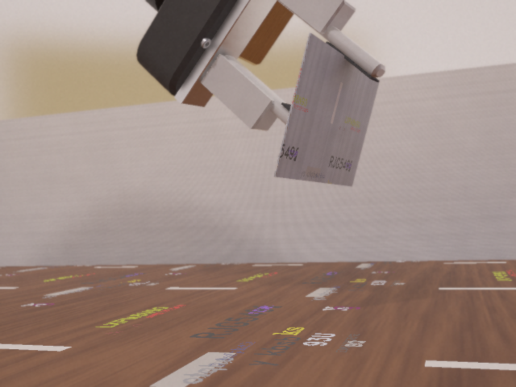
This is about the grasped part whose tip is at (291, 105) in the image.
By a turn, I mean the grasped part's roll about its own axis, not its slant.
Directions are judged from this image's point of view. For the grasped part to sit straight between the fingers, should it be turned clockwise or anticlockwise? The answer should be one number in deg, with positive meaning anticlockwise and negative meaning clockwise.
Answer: -27

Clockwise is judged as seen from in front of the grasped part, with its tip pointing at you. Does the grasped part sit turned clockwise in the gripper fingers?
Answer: No

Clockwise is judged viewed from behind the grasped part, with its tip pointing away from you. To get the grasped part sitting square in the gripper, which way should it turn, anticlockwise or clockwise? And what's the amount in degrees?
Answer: Anticlockwise, 27 degrees
